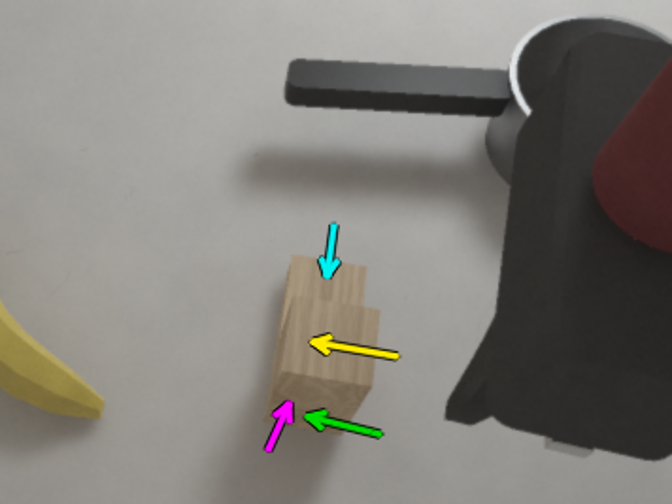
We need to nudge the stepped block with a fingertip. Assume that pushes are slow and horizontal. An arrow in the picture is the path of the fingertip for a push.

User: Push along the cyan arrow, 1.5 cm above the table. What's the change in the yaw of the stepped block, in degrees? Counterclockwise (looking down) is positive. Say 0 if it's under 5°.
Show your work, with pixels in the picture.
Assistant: The push goes from [334, 226] to [327, 275].
In the picture, it goes mostly down.
The center of mass is at [319, 351]. Projected to the push's height, it's at [315, 359].
The push's line passes through the center of mass.
Pushing down, through the center of mass, slides it with almost no turn.
Answer: 0
